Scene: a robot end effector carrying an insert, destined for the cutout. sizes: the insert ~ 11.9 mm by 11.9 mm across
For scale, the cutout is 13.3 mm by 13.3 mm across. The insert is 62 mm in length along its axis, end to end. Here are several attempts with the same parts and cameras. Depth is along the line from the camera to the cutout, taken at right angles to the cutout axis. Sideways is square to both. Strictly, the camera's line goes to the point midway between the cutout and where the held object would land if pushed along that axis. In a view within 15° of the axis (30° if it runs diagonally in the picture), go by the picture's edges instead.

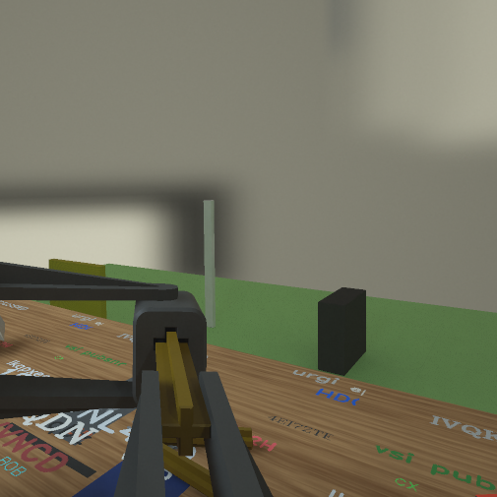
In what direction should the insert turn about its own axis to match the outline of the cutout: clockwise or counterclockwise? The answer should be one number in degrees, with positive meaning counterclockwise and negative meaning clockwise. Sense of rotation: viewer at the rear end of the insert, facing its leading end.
0

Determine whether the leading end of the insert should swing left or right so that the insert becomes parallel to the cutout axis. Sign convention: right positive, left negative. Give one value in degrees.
0

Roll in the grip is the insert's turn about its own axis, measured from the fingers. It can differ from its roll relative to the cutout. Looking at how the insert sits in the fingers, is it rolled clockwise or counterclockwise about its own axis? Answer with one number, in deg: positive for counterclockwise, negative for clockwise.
0
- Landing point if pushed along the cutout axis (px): [171, 344]

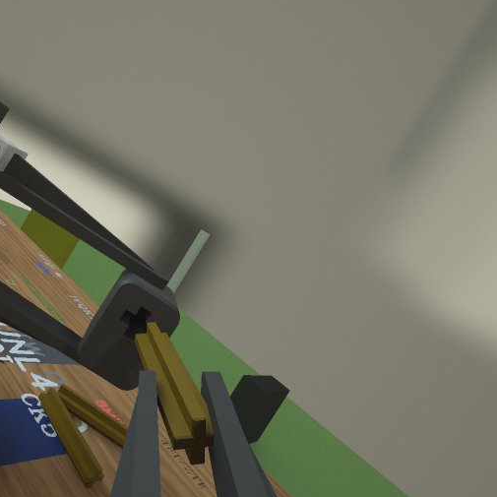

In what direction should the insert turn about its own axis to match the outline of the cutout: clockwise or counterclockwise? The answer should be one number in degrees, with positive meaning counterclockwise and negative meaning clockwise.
-32

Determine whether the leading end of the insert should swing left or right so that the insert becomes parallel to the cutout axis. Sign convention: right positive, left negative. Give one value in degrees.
10

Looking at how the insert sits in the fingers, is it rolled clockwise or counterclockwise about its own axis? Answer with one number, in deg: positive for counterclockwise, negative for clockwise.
-1
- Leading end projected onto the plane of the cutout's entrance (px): [150, 332]

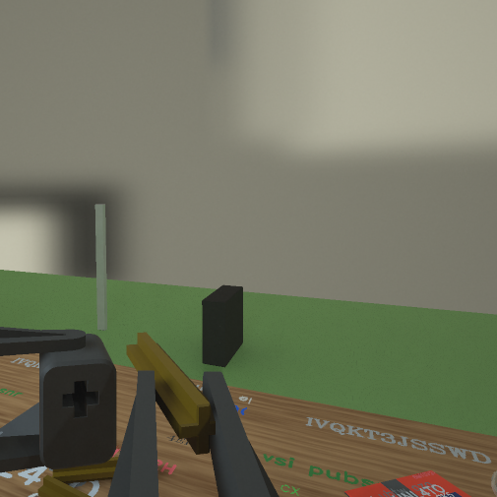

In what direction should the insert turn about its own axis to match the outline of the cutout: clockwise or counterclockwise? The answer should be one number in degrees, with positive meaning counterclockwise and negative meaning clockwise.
0

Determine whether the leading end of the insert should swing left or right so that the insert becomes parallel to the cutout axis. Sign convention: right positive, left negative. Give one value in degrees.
0

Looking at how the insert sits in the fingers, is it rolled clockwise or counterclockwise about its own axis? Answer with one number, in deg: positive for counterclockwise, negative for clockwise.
0
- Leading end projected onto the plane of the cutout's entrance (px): [140, 346]

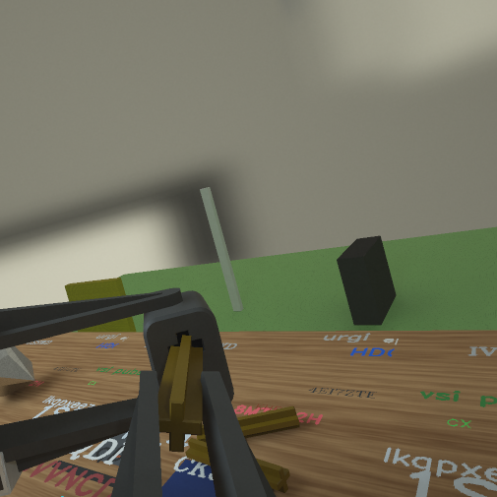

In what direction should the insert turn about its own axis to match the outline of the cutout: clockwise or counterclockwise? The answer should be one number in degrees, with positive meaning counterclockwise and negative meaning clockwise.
15

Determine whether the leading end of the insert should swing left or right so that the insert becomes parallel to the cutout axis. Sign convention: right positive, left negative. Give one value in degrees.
-7

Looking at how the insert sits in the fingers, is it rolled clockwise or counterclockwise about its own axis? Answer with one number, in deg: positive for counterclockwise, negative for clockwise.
0
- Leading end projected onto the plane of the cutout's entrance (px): [186, 350]

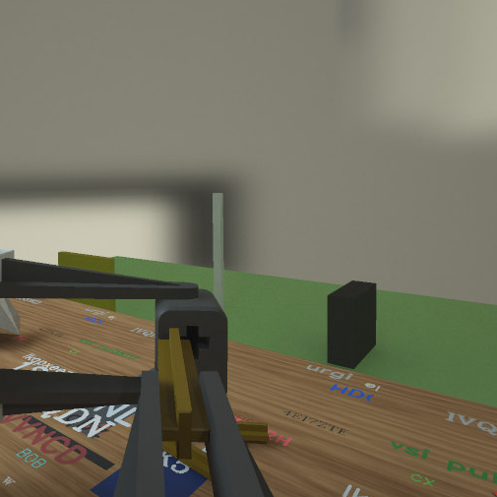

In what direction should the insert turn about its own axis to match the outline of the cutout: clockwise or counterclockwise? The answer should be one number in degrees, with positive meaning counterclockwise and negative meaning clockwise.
0

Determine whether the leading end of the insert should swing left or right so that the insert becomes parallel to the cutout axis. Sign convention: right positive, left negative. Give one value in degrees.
0

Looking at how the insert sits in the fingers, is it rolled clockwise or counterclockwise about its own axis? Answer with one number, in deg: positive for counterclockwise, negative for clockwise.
0
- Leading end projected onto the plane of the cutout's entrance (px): [173, 338]

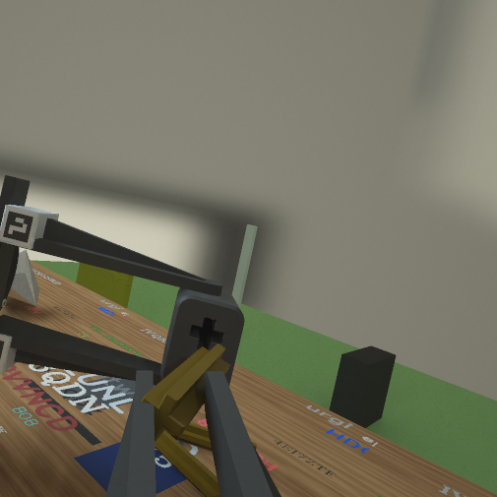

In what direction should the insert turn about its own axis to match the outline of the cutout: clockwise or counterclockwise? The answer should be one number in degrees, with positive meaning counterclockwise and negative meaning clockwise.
15

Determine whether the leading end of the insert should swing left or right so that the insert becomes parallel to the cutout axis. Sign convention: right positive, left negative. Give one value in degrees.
-14

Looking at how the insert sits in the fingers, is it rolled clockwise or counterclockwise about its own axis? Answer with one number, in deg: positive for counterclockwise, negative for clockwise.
-29
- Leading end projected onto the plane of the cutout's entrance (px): [212, 347]

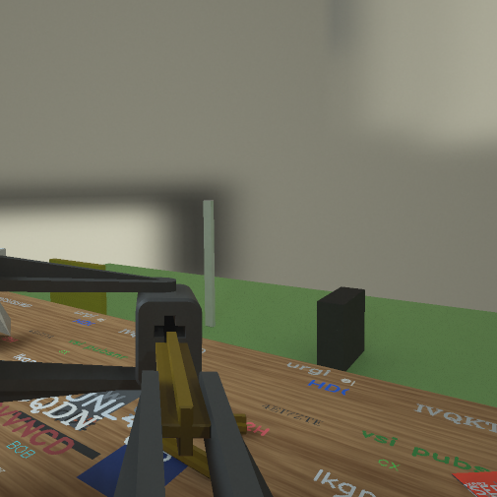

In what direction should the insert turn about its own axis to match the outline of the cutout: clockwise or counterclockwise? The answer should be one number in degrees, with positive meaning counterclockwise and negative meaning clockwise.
0

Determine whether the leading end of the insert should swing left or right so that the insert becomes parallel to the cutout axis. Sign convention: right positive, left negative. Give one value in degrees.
0

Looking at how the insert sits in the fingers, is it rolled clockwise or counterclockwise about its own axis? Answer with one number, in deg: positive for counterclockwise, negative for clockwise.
0
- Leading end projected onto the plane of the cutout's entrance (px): [168, 331]

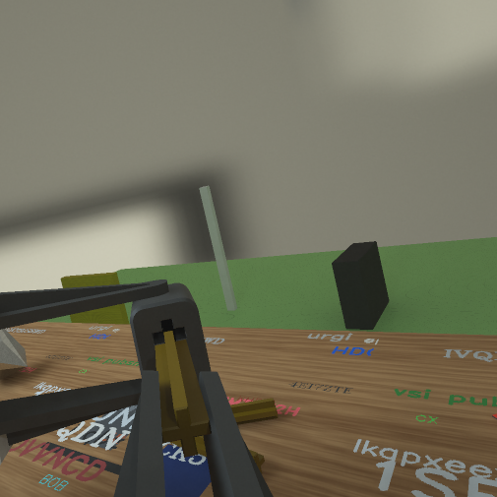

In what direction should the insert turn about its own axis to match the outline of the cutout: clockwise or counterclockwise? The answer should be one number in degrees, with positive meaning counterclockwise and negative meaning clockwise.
0

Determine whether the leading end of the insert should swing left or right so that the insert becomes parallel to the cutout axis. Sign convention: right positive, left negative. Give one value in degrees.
0

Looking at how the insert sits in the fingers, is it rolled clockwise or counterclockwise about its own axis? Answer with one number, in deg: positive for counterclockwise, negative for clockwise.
12
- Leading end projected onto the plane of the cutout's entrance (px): [169, 336]
